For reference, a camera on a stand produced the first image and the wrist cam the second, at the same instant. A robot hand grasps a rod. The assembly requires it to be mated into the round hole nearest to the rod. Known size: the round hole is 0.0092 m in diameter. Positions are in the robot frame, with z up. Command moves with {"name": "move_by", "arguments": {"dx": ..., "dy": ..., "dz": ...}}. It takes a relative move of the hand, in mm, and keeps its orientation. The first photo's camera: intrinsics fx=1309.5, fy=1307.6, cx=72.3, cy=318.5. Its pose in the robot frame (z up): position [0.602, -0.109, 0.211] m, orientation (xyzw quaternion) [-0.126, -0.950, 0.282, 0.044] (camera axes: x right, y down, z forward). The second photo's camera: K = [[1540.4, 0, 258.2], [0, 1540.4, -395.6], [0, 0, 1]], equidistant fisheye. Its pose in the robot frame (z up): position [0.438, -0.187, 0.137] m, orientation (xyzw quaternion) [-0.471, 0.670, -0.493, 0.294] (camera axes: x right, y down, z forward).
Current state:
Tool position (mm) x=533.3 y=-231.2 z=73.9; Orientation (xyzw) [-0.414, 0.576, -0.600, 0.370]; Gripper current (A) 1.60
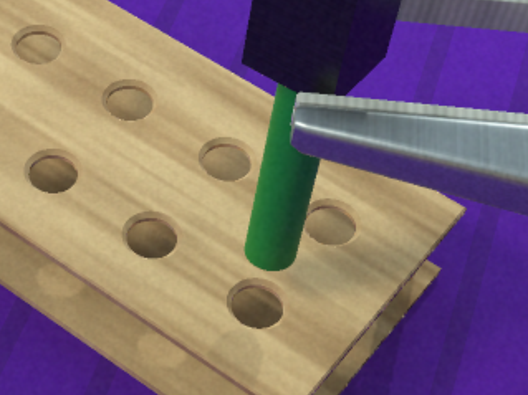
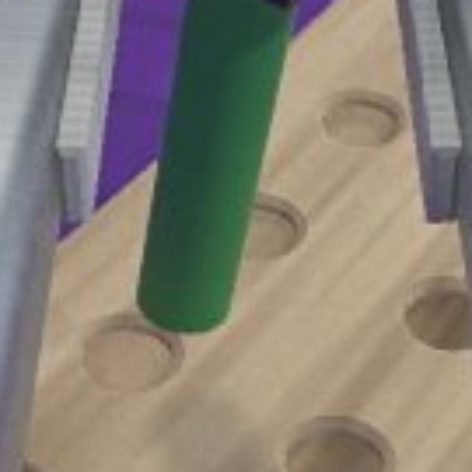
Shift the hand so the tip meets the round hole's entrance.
{"name": "move_by", "arguments": {"dx": 2.5, "dy": 4.3, "dz": -7.8}}
